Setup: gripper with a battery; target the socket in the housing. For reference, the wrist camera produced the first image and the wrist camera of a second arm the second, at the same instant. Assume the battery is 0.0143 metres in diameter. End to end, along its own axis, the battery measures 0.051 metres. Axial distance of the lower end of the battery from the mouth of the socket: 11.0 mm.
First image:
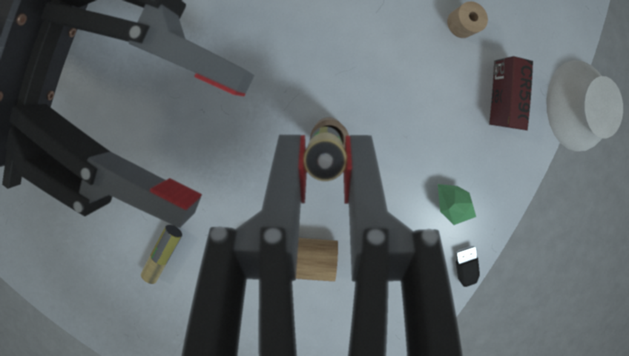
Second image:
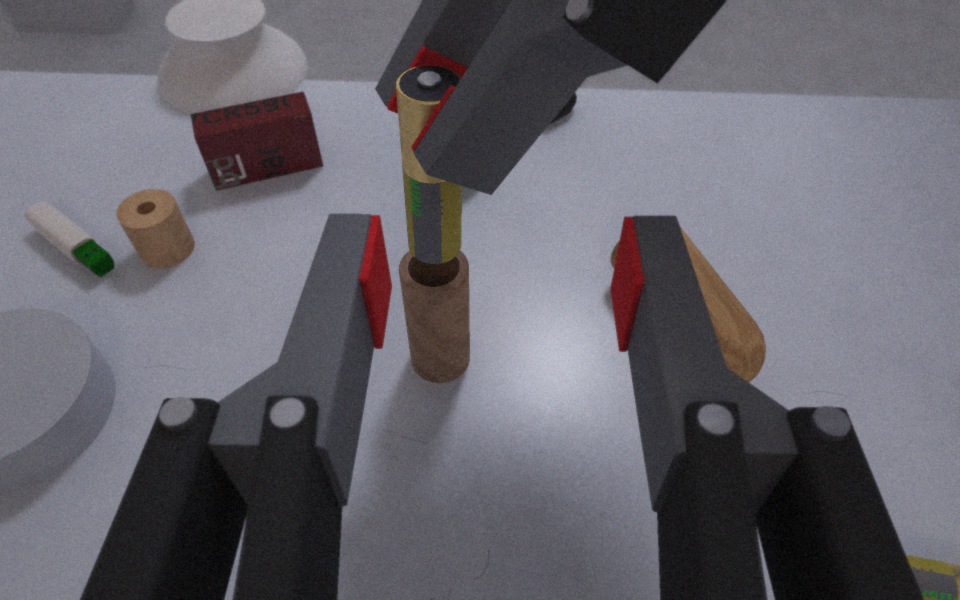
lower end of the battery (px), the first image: (325, 141)
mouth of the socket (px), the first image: (329, 139)
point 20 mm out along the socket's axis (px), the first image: (330, 143)
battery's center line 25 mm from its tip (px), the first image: (325, 149)
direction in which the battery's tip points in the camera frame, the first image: [0.03, -0.23, 0.97]
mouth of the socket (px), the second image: (433, 266)
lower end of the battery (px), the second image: (434, 245)
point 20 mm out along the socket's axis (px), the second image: (430, 216)
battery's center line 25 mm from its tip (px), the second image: (432, 173)
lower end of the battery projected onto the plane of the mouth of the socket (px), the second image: (436, 271)
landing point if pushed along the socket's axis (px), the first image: (325, 139)
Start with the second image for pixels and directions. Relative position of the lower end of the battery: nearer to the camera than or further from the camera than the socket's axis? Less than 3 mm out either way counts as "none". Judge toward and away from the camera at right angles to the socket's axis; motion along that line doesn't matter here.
none
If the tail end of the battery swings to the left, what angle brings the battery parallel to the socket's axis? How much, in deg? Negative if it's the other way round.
1.4
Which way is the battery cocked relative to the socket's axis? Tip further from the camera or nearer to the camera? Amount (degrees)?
nearer, 0.3°
